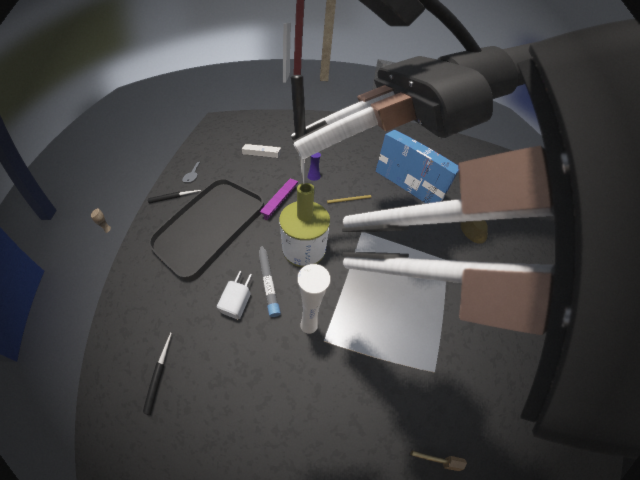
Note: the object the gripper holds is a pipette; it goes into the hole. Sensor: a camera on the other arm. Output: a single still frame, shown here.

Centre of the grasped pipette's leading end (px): (304, 183)
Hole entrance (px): (305, 188)
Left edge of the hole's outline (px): (299, 187)
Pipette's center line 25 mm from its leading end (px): (302, 159)
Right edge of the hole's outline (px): (312, 188)
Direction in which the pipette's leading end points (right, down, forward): [0.02, 0.69, 0.72]
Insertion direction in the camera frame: [-0.07, 0.59, 0.80]
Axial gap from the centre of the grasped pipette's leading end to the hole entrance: 2 mm
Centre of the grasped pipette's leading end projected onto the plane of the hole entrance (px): (303, 185)
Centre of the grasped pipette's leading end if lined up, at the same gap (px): (305, 186)
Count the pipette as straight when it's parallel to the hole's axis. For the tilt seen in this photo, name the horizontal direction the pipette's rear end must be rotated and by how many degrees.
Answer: Right, 5.0°
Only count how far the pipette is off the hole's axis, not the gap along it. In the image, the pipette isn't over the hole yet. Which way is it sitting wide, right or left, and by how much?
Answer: Left, 2 mm
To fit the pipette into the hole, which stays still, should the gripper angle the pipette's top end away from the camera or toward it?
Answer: Angle the top end 7.5 degrees toward the camera.
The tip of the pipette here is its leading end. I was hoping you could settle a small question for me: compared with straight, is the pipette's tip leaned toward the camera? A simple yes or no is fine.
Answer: Yes
